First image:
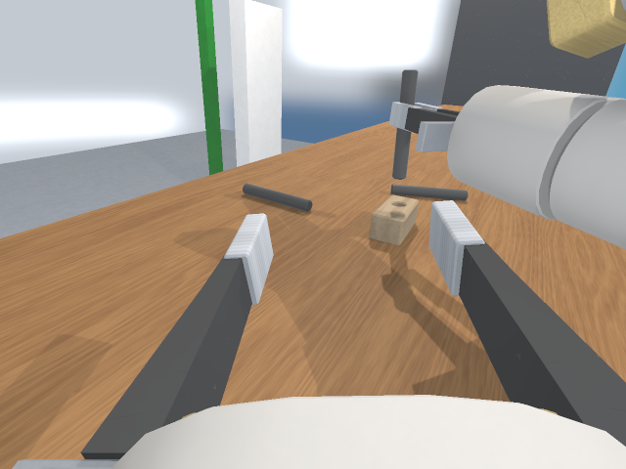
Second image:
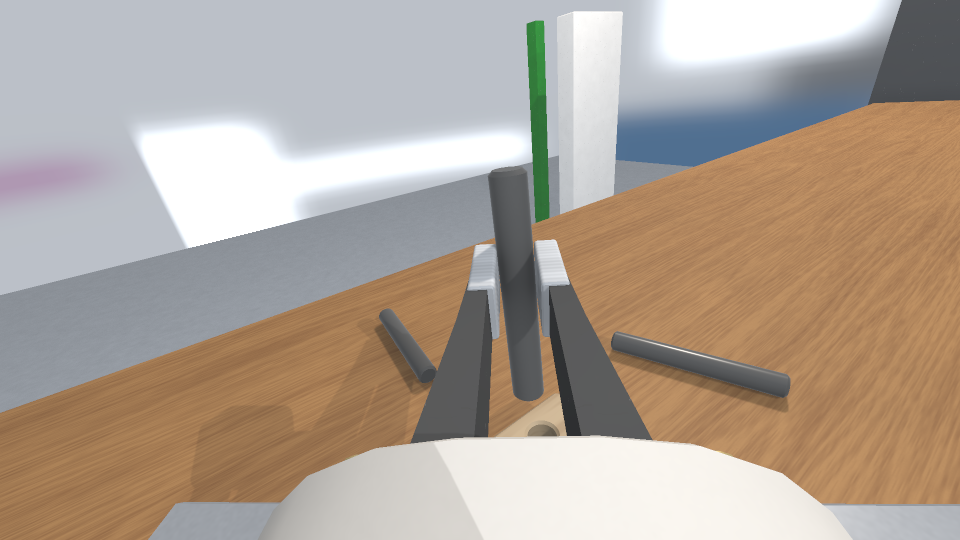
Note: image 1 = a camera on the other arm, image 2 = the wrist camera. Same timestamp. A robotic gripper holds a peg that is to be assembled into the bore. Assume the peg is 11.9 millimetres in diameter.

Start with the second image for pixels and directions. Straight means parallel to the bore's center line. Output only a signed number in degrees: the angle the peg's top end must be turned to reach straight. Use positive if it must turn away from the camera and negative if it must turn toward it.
-3.0

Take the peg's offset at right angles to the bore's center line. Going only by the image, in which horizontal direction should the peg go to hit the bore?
Rightward

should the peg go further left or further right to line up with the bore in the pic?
further right
